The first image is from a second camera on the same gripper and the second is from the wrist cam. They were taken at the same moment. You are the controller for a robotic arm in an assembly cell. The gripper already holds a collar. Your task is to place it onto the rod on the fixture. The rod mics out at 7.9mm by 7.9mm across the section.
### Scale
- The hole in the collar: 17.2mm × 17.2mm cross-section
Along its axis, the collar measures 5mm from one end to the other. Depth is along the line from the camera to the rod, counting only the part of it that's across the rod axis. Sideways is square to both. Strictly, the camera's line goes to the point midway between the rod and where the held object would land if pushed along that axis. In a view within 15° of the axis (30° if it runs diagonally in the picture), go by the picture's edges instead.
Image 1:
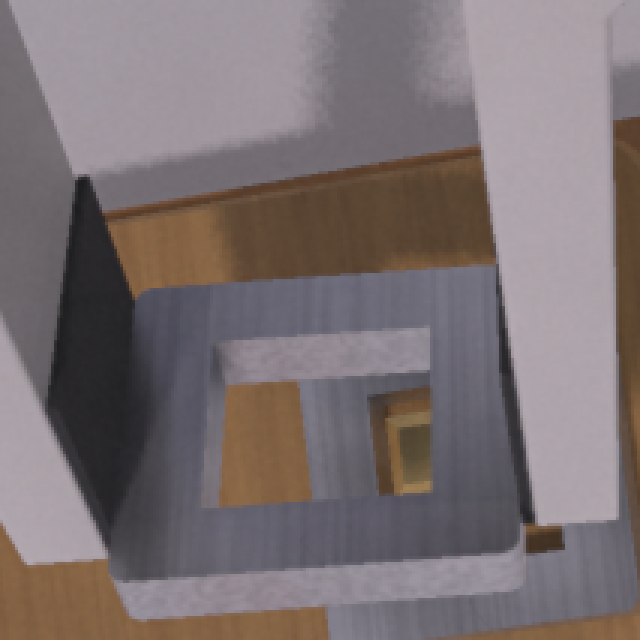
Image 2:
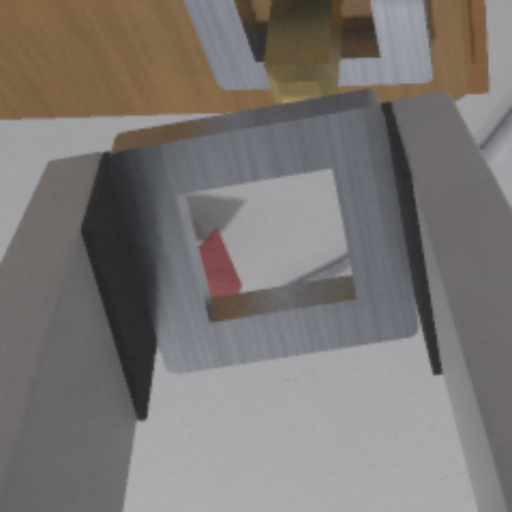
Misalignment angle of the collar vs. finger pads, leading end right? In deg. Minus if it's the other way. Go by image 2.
0
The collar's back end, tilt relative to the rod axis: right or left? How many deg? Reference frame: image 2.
Right, 4°
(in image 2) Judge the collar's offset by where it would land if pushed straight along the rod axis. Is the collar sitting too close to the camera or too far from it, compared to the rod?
Too far
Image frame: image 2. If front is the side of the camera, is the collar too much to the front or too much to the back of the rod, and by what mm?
Too much to the back, 3.3 mm.
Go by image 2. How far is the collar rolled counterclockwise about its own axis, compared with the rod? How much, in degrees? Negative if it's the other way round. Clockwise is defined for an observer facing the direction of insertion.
+1
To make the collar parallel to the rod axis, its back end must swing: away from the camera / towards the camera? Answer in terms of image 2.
Away
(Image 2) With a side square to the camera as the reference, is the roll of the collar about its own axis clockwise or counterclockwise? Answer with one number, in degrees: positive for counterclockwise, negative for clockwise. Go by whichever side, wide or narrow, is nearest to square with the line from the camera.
+10
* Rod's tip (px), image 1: [427, 451]
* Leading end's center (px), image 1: [330, 456]
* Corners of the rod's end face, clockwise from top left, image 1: [397, 428], [451, 419], [458, 475], [403, 484]
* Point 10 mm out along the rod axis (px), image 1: [390, 431]
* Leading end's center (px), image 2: [268, 224]
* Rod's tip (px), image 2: [300, 93]
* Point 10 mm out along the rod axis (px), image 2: [294, 164]
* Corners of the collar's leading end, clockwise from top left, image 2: [110, 133], [377, 85], [414, 310], [170, 349]
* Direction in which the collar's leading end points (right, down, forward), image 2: [0.00, -0.38, 0.92]
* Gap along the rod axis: 16.4 mm
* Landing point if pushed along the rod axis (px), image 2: [280, 106]
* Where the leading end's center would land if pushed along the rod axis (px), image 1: [397, 487]
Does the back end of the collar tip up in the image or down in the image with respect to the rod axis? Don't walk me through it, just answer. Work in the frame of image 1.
Up
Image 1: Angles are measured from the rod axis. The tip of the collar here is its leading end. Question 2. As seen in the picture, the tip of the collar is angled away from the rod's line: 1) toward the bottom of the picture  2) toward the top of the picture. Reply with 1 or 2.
1
